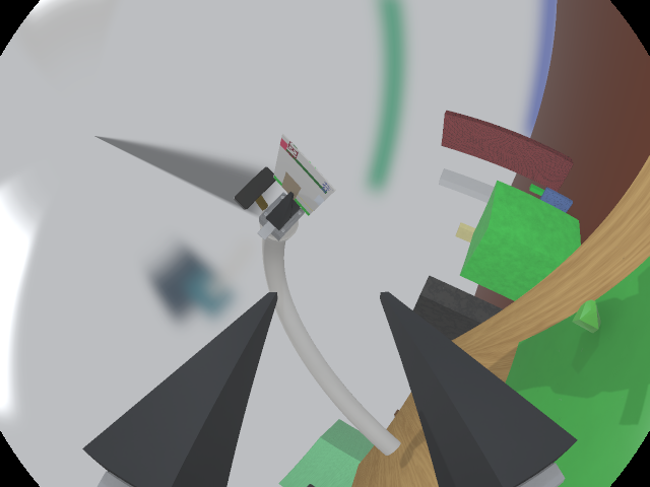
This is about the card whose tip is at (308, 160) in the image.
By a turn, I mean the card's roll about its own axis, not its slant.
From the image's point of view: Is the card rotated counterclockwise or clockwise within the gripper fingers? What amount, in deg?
clockwise, 5.0 deg
